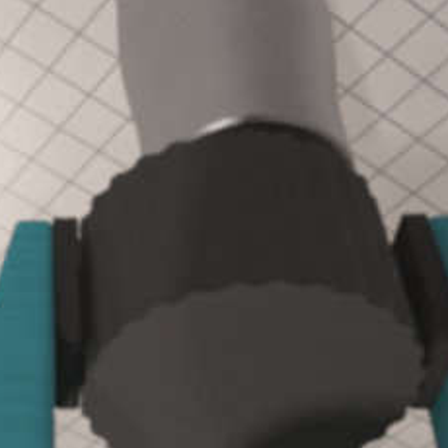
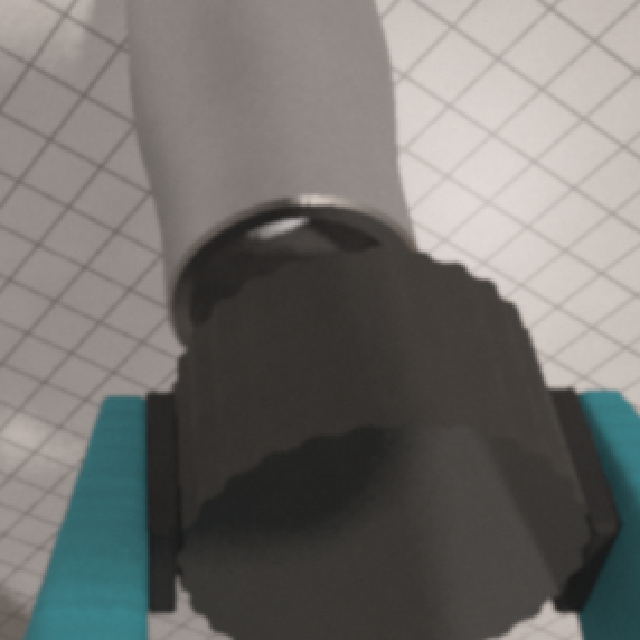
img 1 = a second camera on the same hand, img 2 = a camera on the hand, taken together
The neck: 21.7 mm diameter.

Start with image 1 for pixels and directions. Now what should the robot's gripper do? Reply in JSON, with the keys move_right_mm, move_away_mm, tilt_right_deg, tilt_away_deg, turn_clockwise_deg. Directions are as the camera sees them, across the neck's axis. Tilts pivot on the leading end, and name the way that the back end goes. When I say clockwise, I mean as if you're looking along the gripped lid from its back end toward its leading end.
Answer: {"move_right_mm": 3.1, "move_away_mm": 2.6, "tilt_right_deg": -1, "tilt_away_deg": -4, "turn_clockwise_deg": 0}
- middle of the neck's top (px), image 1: (249, 203)
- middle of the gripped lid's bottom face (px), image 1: (224, 245)
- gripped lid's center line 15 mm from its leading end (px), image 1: (244, 369)
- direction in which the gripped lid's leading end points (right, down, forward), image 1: [0.04, -0.75, 0.66]
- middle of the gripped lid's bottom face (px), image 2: (348, 389)
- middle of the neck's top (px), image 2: (293, 301)
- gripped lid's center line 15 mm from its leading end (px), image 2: (372, 533)
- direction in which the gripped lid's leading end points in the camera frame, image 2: [0.04, -0.75, 0.66]
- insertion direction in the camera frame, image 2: [0.00, -0.79, 0.62]
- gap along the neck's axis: 8.6 mm
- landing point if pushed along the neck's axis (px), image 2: (334, 315)
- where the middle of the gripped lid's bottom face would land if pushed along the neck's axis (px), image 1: (216, 189)
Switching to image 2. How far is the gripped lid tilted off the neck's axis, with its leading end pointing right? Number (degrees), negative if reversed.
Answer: 1
